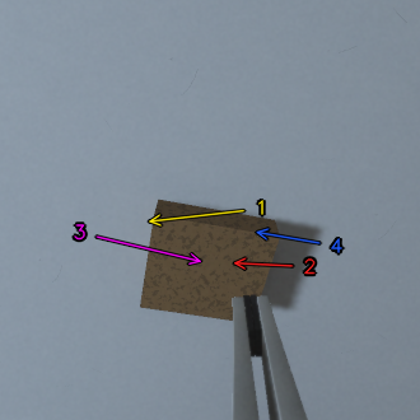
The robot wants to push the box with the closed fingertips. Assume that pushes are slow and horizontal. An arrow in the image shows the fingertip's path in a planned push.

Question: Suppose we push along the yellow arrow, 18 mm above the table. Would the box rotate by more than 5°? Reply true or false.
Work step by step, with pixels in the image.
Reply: The push goes from (243, 210) to (150, 221).
In the image, it goes mostly left.
The center of mass is at (207, 263). Projected to the push's height, it's at (206, 269).
The push's line passes above the center of mass.
Pushing left, above the center of mass, turns it counterclockwise.
Answer: true
